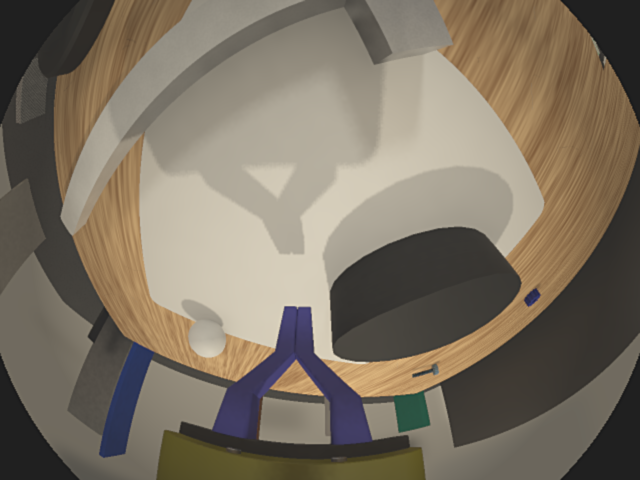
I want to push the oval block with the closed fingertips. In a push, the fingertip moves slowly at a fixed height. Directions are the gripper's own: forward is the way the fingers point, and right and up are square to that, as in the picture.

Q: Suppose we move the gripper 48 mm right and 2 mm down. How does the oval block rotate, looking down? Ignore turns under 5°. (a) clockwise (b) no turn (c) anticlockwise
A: b
